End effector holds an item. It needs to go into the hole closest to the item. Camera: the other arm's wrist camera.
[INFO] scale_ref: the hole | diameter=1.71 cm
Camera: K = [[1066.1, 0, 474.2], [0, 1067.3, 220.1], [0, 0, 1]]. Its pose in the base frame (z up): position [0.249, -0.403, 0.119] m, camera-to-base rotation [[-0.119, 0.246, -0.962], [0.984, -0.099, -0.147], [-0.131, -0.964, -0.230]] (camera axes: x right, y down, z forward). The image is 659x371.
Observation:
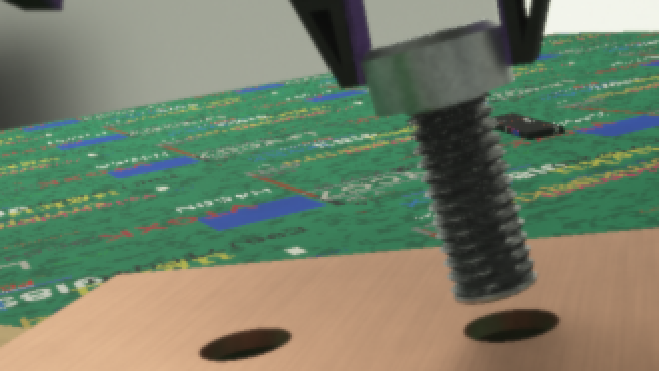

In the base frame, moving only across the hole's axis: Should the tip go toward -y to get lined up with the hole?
no

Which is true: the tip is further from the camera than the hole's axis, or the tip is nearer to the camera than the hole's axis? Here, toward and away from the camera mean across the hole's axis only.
further

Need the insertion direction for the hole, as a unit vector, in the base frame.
[0.00, 0.00, -1.00]

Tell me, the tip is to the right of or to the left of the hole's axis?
left

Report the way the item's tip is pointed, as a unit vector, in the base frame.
[0.02, 0.13, -0.99]

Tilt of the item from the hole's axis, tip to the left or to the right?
right

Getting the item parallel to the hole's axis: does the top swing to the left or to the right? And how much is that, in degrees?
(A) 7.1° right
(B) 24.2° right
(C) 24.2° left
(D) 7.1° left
A

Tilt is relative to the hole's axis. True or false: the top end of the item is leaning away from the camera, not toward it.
True

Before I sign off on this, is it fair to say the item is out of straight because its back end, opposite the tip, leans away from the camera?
Yes
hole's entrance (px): x=511, y=324
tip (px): x=496, y=289
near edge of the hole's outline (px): x=513, y=341
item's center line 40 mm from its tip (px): x=437, y=70
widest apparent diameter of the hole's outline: 97 px
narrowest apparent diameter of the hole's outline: 32 px
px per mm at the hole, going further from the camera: 1.9
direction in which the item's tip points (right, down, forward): [0.25, 0.95, 0.19]
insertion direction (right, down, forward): [0.13, 0.96, 0.23]
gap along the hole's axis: 6 mm
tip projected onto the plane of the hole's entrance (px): x=499, y=319
